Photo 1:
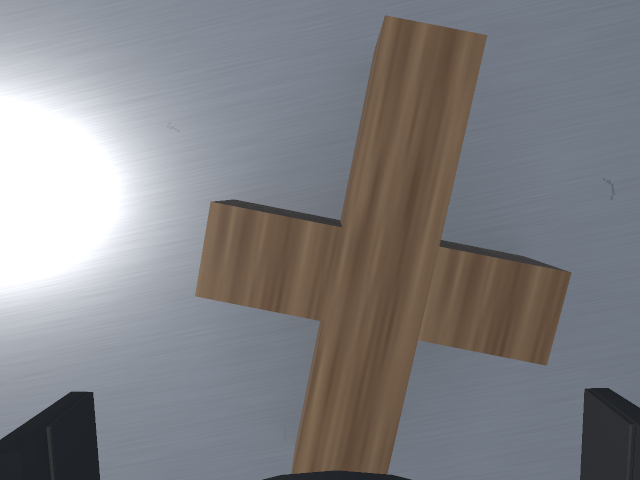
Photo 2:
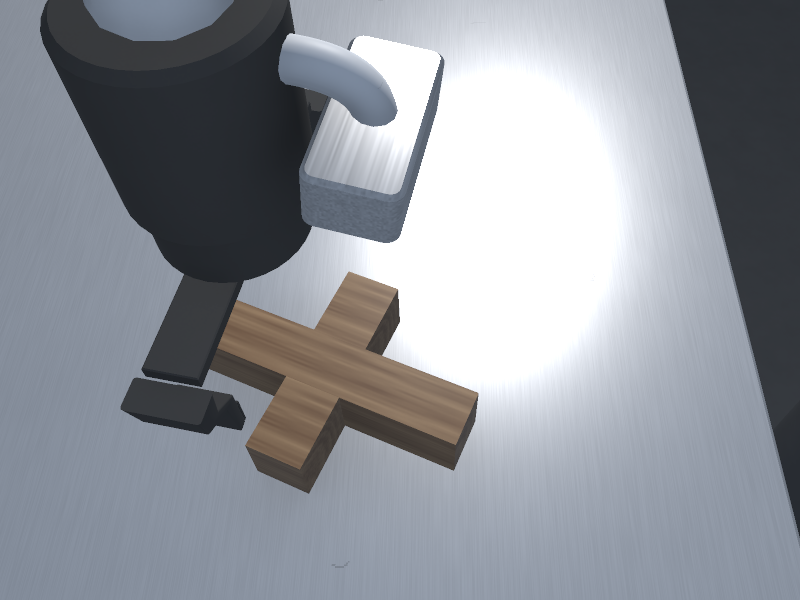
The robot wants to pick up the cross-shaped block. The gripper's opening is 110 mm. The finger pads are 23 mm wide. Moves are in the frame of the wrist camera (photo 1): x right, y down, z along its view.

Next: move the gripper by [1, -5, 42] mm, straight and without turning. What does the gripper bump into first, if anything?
The cross-shaped block

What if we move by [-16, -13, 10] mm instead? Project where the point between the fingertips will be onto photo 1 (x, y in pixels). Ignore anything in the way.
[271, 368]
